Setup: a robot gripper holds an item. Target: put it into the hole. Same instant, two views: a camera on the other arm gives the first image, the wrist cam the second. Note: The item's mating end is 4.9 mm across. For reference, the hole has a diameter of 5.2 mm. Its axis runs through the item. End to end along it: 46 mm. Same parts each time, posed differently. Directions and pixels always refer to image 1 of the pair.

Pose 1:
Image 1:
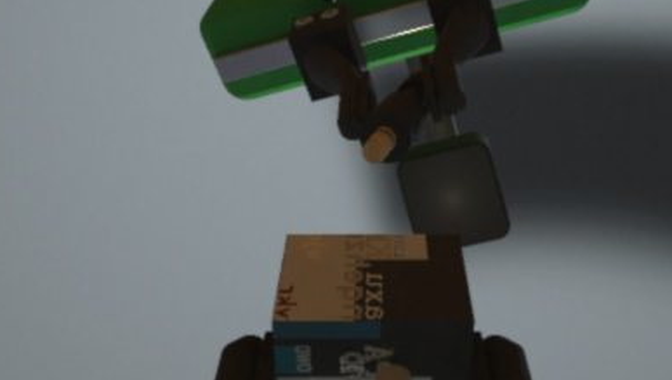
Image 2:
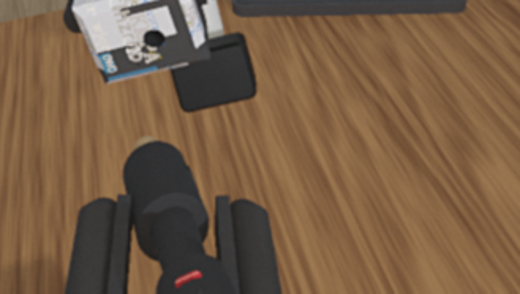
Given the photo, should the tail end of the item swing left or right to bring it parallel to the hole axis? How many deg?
16° left

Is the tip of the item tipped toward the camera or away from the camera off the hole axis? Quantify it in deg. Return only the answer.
13° toward

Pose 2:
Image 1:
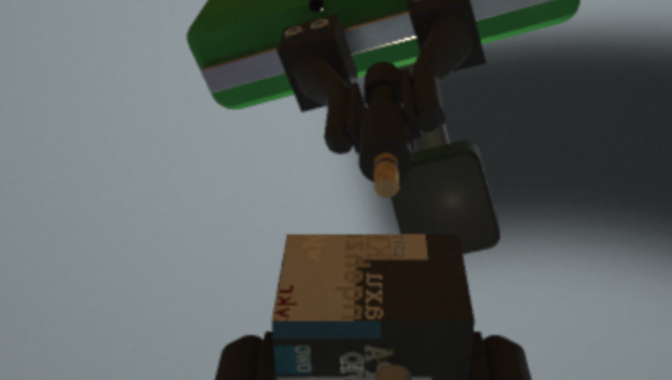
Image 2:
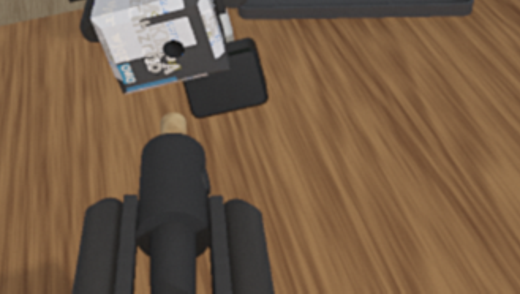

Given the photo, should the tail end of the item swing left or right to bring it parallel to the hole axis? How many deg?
0°

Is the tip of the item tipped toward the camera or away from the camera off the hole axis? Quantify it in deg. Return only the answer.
0°

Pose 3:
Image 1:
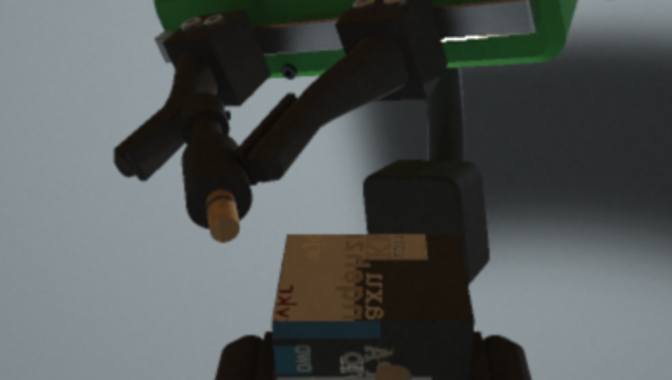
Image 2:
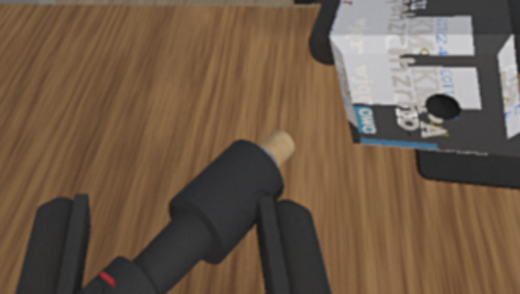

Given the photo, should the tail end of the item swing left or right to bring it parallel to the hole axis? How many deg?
18° right

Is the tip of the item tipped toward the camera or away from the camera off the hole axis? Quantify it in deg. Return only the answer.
8° toward

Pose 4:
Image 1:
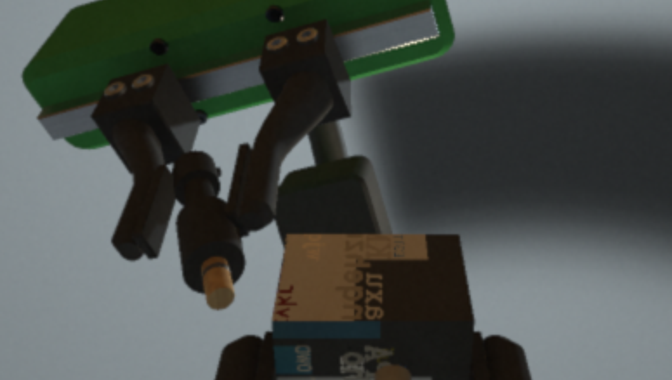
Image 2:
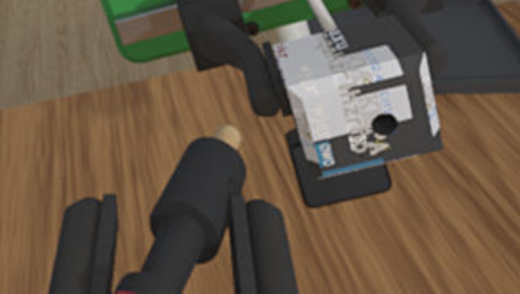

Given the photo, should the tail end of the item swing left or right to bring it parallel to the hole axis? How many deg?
20° right

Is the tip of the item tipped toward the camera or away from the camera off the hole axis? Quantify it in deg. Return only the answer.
8° toward

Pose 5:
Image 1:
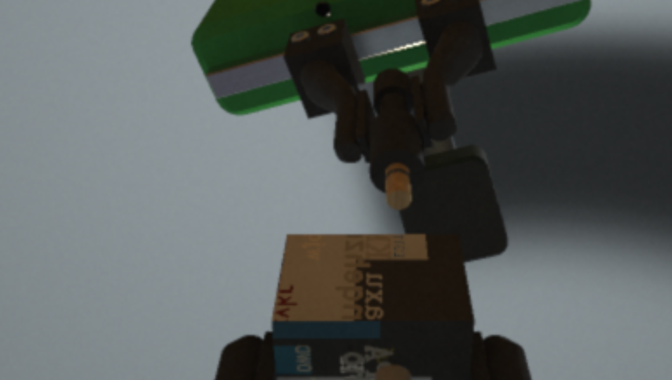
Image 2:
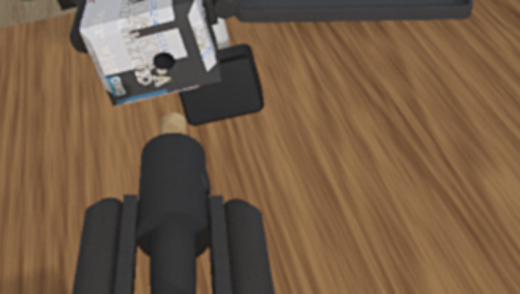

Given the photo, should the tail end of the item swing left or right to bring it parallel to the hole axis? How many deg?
0°

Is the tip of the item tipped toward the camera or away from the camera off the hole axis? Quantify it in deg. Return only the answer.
0°
